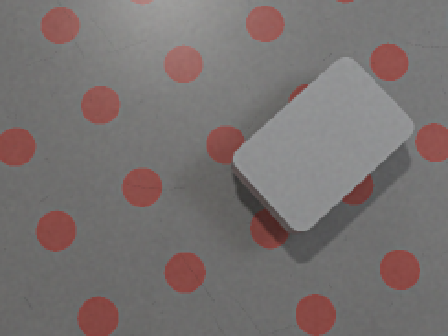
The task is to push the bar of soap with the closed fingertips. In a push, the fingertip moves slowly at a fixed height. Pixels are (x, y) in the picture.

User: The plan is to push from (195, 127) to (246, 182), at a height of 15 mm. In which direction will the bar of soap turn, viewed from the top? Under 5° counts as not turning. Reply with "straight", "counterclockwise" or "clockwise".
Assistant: counterclockwise
